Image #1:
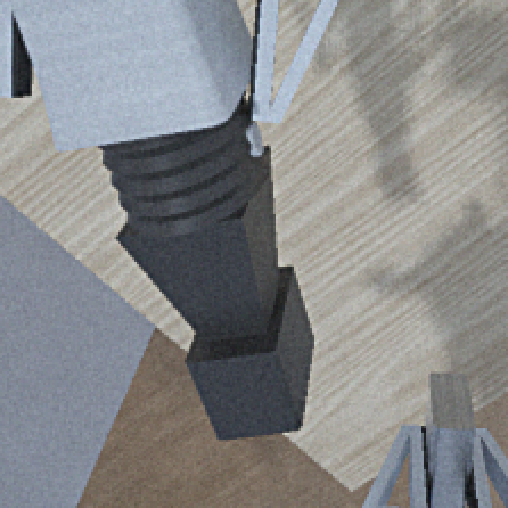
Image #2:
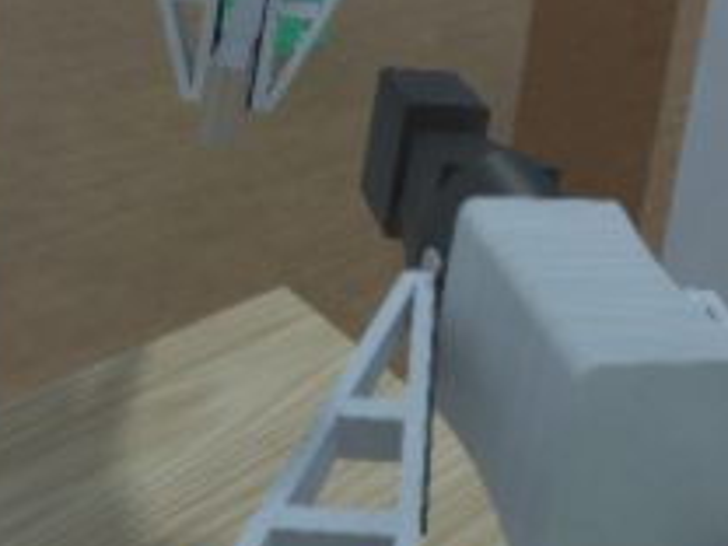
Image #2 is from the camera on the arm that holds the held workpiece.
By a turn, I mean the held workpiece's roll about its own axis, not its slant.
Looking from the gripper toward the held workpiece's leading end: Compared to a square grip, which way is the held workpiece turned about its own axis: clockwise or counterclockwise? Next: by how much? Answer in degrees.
clockwise, 7°
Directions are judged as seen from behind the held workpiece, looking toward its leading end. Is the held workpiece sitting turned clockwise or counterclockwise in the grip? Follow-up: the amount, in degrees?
clockwise, 7°
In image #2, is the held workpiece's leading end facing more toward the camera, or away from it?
away
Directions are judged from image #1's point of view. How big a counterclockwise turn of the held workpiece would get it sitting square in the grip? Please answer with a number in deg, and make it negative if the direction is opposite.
7
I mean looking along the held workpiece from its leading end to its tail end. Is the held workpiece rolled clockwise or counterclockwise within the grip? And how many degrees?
counterclockwise, 7°
